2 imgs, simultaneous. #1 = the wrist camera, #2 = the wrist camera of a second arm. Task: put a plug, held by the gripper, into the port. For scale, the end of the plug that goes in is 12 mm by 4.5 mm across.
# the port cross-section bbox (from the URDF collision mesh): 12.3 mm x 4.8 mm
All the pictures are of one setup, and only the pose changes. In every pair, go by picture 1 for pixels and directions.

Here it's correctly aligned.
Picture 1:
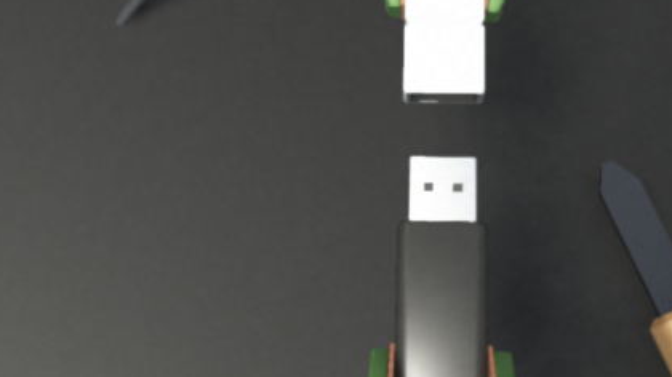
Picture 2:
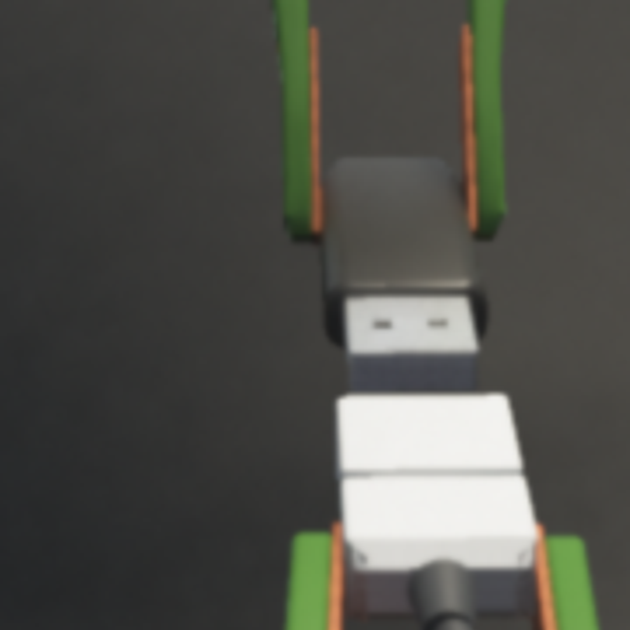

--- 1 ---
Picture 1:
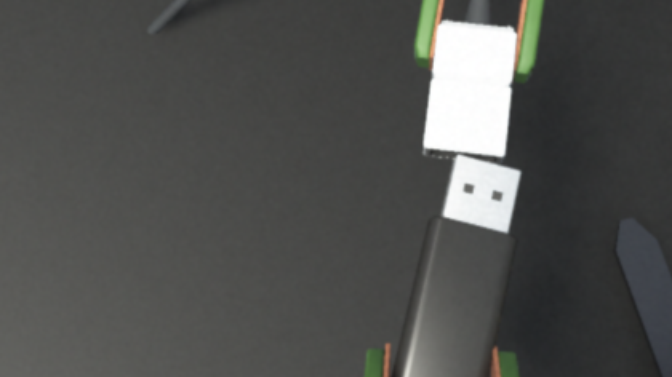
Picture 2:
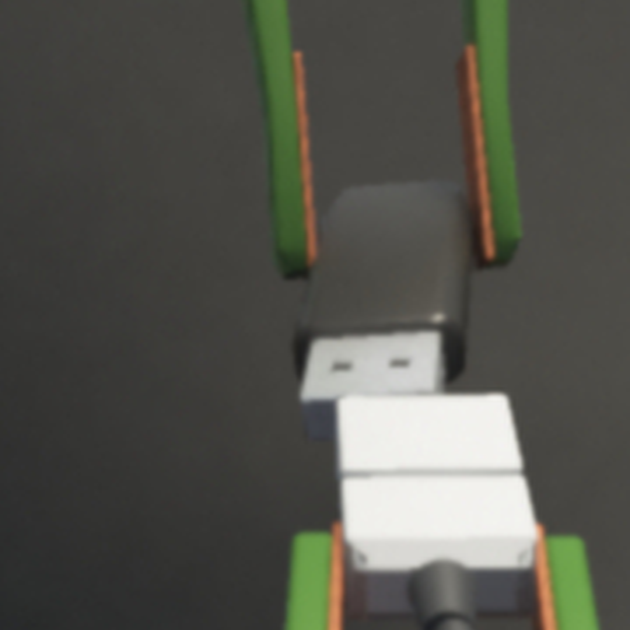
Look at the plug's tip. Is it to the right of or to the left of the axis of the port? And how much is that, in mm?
4.6 mm right

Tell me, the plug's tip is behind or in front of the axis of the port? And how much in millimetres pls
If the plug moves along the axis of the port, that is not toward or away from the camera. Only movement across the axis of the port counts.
0.7 mm in front

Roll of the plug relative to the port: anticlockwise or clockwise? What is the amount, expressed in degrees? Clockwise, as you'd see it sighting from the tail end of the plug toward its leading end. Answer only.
6.7 deg clockwise

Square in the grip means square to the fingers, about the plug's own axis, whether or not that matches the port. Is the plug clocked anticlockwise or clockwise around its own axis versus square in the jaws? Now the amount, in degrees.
6.7 deg clockwise

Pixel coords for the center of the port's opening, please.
[463, 156]

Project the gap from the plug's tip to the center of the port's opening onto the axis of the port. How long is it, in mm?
1.4 mm

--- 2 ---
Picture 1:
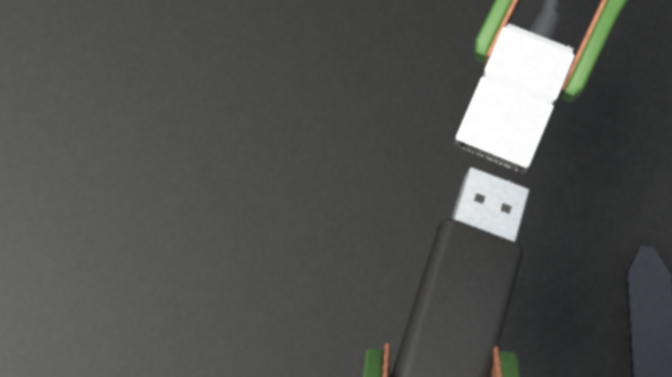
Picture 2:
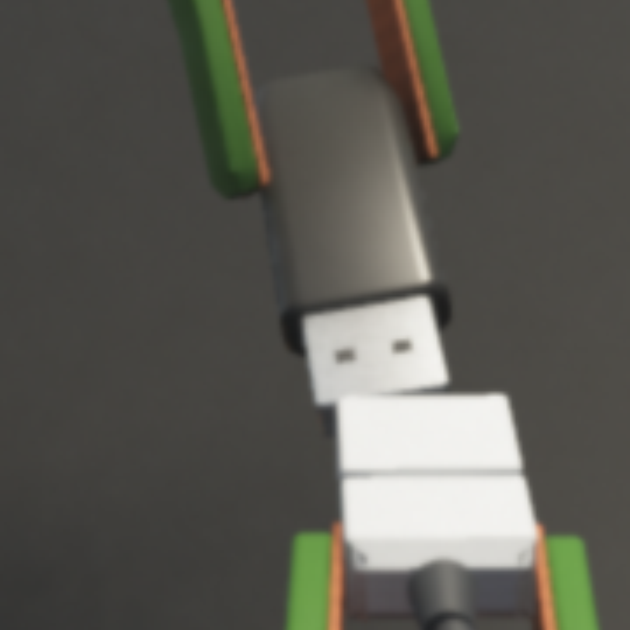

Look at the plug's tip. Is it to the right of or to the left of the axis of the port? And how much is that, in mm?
3.0 mm right

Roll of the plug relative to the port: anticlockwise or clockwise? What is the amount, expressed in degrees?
7.7 deg clockwise

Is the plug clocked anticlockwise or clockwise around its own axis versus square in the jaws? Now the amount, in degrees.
12.9 deg clockwise

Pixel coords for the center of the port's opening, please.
[490, 156]

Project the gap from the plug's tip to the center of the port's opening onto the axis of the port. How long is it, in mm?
4.2 mm

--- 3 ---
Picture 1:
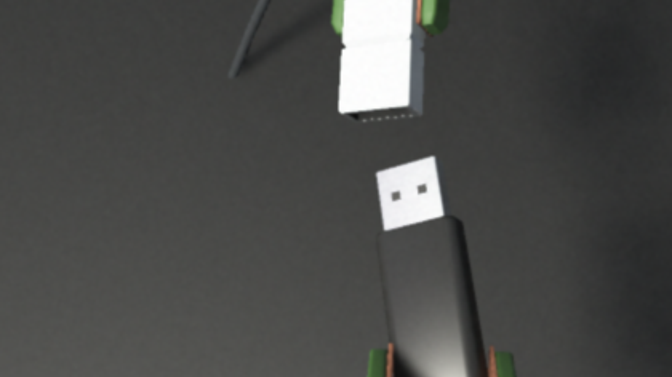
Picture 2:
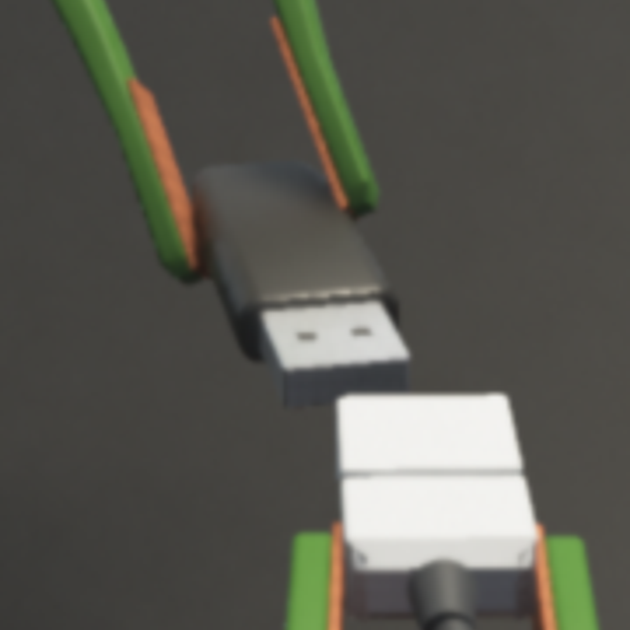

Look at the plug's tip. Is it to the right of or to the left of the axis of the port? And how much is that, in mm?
5.9 mm right

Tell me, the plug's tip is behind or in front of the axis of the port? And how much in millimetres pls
2.1 mm in front

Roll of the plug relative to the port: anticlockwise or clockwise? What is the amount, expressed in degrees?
0.5 deg anticlockwise

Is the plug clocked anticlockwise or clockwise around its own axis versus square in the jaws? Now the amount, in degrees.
23.3 deg anticlockwise

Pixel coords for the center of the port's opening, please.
[380, 114]

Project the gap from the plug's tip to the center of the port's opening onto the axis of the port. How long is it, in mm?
10.9 mm

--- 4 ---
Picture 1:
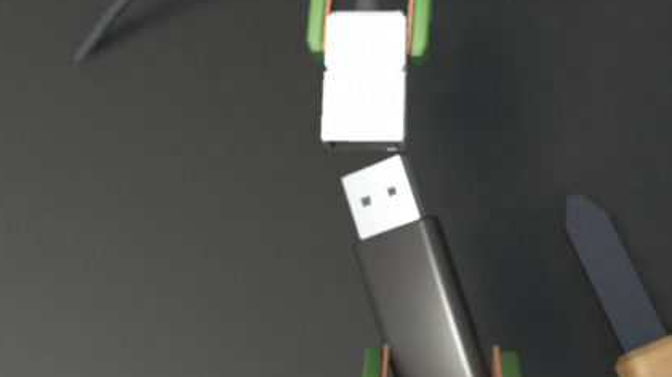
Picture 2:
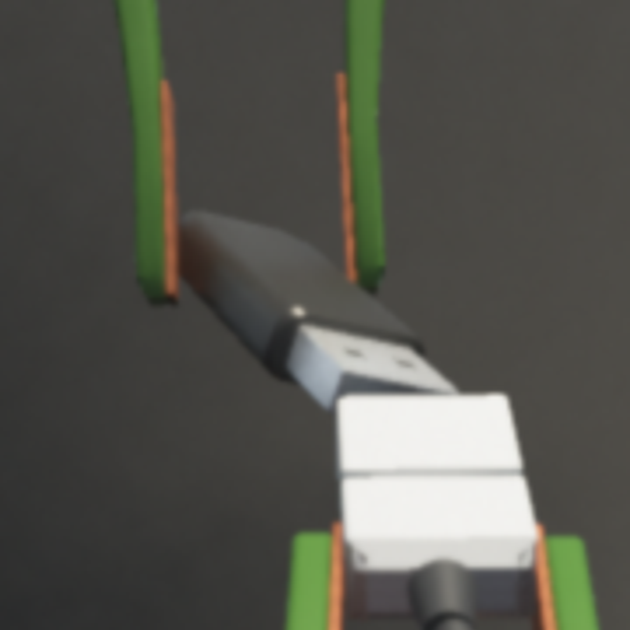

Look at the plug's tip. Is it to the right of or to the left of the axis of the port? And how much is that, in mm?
2.0 mm right

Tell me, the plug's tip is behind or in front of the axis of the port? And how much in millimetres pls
0.8 mm in front

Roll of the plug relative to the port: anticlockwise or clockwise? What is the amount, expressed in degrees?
20.2 deg anticlockwise

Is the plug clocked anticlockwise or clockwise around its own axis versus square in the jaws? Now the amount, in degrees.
21.6 deg anticlockwise

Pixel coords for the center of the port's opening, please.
[363, 145]

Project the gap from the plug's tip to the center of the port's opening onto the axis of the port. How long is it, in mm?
4.3 mm
